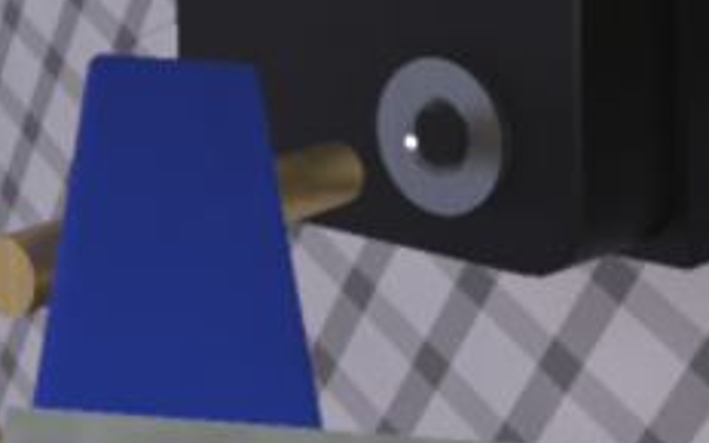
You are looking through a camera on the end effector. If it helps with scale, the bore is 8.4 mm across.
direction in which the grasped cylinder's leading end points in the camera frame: [0.65, -0.05, 0.76]
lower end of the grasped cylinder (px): [336, 172]
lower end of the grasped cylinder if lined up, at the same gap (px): [361, 153]
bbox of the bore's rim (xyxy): [410, 101, 465, 171]
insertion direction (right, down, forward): [0.77, -0.06, 0.64]
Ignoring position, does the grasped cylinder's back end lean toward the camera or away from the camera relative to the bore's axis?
toward
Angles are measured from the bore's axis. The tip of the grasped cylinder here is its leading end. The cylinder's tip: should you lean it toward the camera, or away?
toward
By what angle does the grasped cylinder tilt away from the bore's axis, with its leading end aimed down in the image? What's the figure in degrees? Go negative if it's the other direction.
-2.4
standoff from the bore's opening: 13 mm
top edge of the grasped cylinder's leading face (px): [328, 142]
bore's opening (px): [437, 136]
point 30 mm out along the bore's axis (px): [256, 176]
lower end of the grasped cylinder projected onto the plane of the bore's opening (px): [411, 154]
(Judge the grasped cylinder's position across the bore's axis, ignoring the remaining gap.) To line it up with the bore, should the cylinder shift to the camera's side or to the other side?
the camera's side
